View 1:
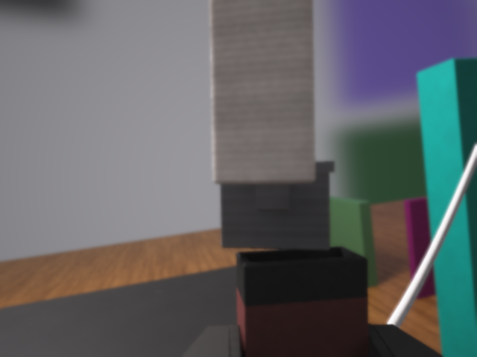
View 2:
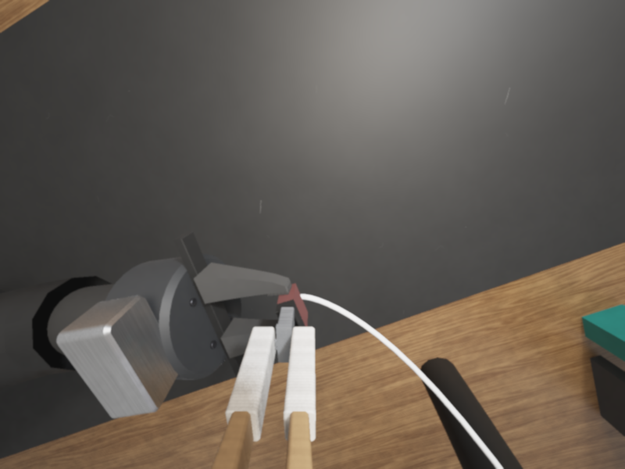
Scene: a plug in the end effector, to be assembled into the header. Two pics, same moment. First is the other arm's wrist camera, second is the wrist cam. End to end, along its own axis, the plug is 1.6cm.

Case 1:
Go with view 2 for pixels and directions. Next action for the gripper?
Twist the plug 19° counterclockwise, as seen from its rear end. Shift the plug 2 mm right and 4 mm farther from the camera. Then guide it straight in.

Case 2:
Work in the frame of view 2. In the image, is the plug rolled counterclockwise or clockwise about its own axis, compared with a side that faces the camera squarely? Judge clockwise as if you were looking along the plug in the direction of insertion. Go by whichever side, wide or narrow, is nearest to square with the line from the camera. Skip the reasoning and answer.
counterclockwise

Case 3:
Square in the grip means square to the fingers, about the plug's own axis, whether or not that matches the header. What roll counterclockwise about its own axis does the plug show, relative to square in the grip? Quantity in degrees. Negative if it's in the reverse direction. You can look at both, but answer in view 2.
0
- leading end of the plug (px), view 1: (275, 245)
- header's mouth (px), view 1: (298, 254)
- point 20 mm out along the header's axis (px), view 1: (296, 150)
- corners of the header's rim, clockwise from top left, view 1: (242, 252), (340, 247), (357, 256), (249, 262)
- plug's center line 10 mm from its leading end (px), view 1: (274, 192)
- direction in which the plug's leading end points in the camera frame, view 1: [0.02, 1.00, 0.03]
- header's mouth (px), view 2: (291, 326)
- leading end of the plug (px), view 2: (288, 322)
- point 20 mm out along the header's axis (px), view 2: (288, 356)
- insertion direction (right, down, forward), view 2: [0.00, -0.35, 0.94]
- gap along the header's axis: 2 mm
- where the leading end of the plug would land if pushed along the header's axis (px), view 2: (288, 319)
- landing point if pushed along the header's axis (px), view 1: (275, 255)
